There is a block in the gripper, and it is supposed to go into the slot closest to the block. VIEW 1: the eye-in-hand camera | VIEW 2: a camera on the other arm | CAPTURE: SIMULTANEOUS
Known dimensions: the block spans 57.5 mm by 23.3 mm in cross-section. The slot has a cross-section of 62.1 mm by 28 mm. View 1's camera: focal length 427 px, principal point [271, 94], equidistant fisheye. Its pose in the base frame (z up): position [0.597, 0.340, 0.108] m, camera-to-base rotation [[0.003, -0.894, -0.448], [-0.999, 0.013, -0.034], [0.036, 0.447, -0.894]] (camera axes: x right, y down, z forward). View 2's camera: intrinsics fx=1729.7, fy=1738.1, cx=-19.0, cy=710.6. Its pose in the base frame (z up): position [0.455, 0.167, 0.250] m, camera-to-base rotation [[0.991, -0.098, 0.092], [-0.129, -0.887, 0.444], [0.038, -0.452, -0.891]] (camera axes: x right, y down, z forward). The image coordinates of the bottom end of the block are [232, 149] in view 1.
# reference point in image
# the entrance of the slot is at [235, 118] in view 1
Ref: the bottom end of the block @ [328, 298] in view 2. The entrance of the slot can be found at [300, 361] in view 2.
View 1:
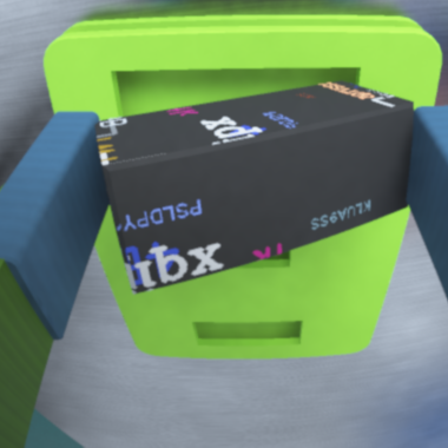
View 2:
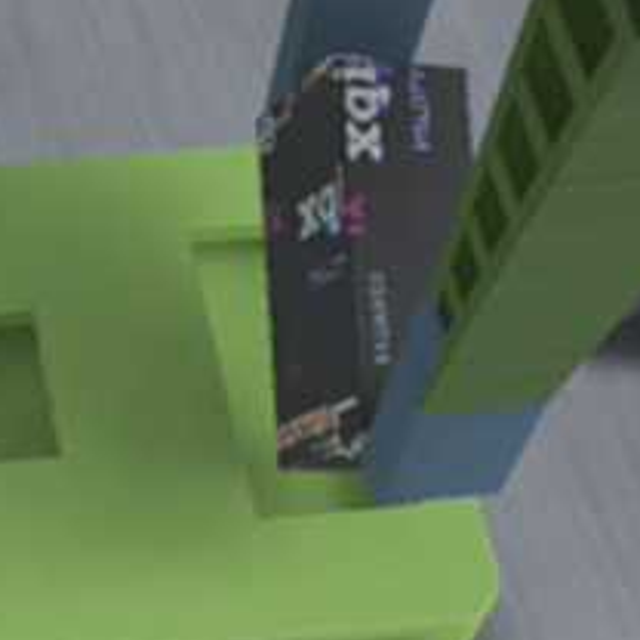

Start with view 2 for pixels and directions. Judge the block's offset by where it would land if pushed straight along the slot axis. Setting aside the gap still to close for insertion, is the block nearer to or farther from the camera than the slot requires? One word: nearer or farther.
farther
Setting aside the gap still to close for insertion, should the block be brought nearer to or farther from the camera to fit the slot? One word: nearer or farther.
nearer
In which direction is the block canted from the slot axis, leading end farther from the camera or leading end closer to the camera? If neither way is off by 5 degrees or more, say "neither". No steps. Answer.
farther
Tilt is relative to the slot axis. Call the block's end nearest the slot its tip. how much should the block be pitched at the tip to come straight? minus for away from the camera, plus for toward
+16.4°
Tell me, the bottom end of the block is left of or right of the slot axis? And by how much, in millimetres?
1.3 mm right
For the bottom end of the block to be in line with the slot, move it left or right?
left
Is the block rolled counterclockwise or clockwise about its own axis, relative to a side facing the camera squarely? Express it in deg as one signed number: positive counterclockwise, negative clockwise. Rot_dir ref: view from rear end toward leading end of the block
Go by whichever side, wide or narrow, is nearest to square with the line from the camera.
-28.4
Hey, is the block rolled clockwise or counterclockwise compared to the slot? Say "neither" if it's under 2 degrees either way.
neither
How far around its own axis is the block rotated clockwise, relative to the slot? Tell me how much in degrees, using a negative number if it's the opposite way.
0.0
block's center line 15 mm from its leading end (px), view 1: [260, 173]
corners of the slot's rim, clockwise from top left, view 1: [110, 71], [360, 67], [350, 160], [127, 163]
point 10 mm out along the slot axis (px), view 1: [234, 140]
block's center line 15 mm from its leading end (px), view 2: [376, 270]
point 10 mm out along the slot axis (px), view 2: [312, 323]
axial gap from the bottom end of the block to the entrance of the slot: 16.0 mm
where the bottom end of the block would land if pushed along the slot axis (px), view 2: [308, 360]
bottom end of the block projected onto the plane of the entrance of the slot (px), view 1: [235, 114]
